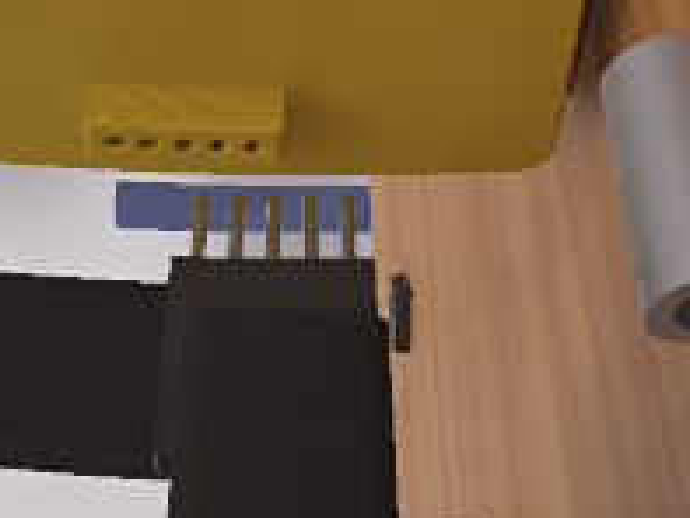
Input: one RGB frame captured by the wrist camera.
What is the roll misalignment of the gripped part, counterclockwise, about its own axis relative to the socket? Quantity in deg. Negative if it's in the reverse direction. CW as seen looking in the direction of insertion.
0
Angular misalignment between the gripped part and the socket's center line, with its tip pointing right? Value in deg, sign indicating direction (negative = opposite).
0
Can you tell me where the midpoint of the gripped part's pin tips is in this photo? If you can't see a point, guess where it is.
(274,198)
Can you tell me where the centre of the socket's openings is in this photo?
(183,146)
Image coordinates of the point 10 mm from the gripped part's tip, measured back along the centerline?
(272,279)
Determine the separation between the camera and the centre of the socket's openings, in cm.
13.6 cm
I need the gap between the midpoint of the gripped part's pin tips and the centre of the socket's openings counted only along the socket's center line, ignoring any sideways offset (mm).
6
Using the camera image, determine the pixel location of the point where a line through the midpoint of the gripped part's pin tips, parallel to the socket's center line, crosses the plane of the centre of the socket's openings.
(275,149)
